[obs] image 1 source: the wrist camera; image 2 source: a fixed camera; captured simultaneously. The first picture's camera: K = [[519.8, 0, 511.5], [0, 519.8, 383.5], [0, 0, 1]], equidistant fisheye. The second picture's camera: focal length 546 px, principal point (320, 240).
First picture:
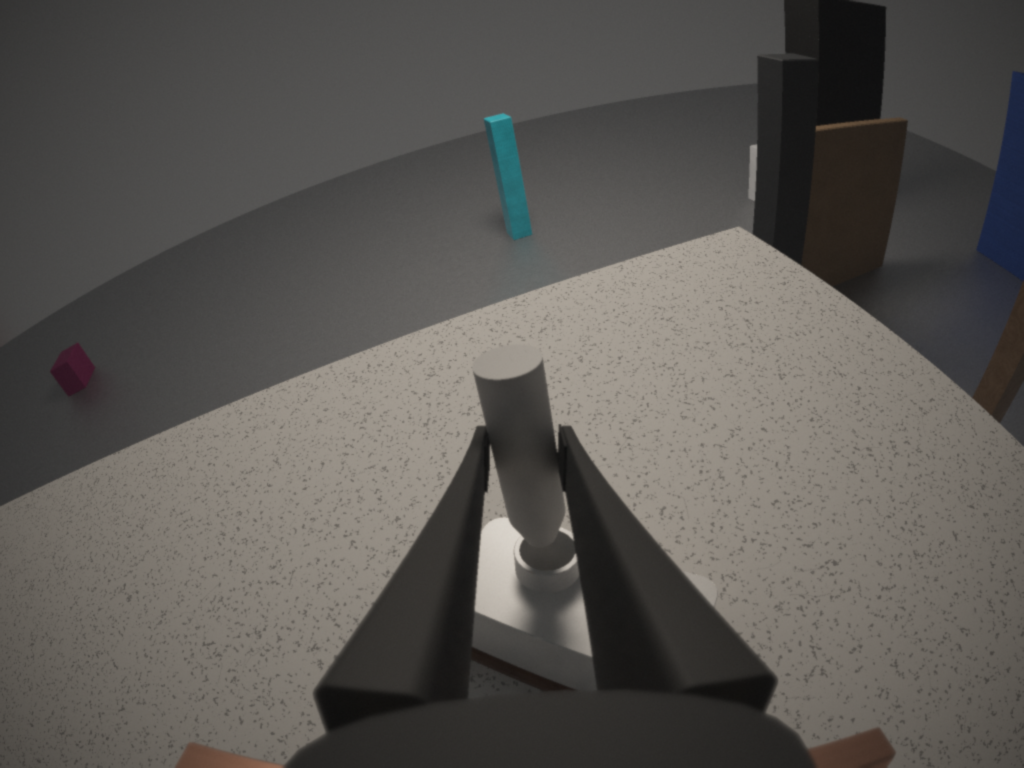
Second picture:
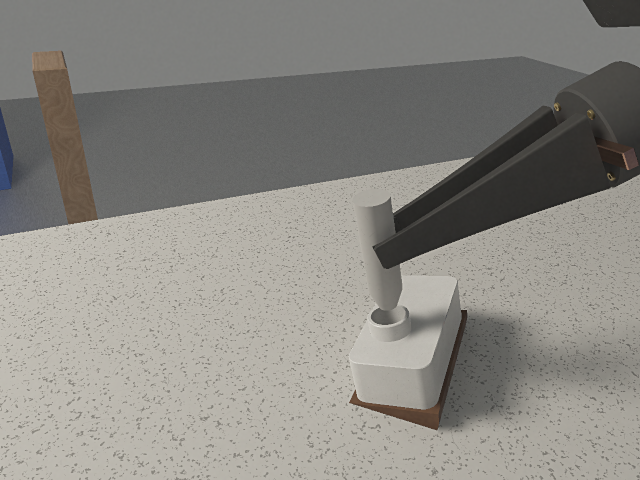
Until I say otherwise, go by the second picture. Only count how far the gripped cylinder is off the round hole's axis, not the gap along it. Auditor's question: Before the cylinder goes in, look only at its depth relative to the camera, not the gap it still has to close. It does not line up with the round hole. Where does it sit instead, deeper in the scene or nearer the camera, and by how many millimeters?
Nearer the camera, 2 mm

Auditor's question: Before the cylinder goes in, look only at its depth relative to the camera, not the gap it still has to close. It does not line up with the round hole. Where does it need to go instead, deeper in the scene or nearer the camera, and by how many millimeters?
Deeper in the scene, 2 mm

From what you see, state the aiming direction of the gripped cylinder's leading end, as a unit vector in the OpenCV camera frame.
[0.18, 0.85, 0.50]

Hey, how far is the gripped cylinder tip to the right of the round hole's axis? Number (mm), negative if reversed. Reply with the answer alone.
+1

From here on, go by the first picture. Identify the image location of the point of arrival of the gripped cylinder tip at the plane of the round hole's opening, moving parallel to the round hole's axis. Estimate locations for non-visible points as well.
(541, 550)

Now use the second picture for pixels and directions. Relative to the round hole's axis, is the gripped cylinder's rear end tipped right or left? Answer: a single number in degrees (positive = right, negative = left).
+1

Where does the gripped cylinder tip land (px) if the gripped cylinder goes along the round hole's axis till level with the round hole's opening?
(389, 316)

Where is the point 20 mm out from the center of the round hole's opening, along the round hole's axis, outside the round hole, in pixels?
(383, 286)

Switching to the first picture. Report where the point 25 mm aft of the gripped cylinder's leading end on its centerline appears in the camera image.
(531, 486)

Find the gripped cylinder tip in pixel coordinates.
(541, 535)

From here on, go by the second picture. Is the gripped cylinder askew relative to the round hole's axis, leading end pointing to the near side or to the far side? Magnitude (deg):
6° to the far side

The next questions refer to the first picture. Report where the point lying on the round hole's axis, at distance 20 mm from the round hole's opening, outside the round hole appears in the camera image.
(546, 512)

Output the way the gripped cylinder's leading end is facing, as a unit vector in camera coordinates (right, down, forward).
[0.17, 0.85, 0.50]

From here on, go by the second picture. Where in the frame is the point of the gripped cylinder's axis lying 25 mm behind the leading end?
(382, 271)

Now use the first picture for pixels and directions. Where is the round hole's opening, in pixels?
(547, 549)

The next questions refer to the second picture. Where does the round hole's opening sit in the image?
(388, 314)

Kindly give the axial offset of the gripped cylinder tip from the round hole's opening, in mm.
8

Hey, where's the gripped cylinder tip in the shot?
(387, 304)
